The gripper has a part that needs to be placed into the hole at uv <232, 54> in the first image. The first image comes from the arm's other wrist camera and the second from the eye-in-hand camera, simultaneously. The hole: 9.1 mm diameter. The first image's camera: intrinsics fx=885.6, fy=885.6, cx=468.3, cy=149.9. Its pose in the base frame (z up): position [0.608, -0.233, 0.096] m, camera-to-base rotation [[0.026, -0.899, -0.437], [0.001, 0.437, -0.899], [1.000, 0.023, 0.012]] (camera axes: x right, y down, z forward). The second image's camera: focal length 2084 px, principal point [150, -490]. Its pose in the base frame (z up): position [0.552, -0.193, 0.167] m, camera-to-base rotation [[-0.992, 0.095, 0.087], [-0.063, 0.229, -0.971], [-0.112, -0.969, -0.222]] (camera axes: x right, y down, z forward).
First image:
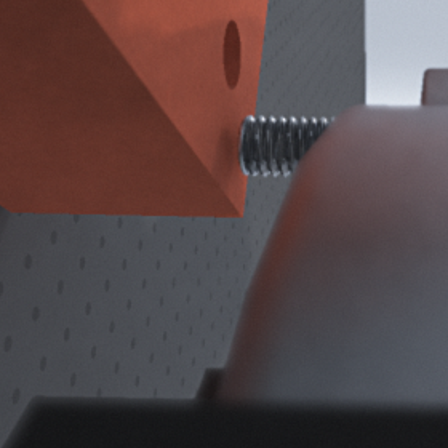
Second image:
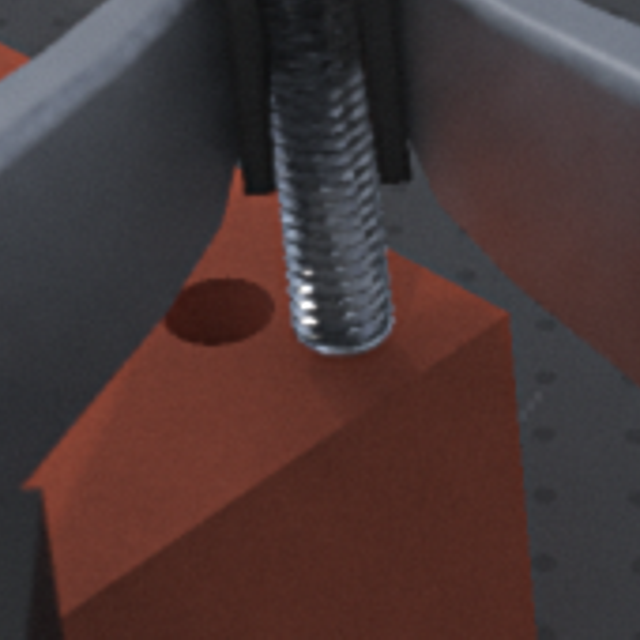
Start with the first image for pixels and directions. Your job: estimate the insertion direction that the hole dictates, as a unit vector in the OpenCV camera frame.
[-1.00, -0.02, -0.01]

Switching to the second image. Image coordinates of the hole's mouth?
[218, 310]

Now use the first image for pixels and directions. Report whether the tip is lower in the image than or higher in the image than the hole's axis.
lower

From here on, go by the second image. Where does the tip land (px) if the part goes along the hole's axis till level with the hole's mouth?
[346, 351]

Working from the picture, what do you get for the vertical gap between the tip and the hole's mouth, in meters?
0.0021 m

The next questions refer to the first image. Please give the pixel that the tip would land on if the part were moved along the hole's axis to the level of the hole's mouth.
[228, 145]

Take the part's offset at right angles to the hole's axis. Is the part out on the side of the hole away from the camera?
No

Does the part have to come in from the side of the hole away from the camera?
No

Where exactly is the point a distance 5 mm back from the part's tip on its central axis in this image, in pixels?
[283, 146]

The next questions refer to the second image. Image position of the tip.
[343, 327]

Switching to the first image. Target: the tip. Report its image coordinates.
[244, 145]
